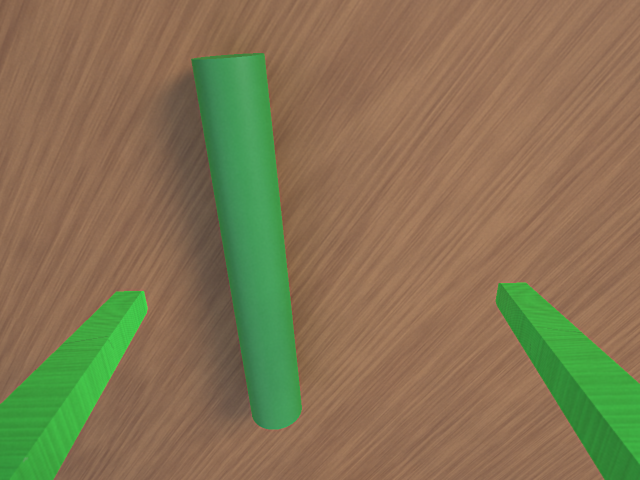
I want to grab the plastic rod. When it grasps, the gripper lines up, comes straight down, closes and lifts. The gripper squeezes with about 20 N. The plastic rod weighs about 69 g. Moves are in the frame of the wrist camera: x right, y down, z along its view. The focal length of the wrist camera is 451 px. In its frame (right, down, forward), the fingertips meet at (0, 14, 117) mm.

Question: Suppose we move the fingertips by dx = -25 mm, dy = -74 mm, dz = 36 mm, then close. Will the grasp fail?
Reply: No.

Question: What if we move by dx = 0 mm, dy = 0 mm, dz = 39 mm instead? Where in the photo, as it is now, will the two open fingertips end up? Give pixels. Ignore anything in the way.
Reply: (189, 284) and (452, 278)

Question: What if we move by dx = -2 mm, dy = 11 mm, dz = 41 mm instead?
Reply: (184, 314) and (443, 308)
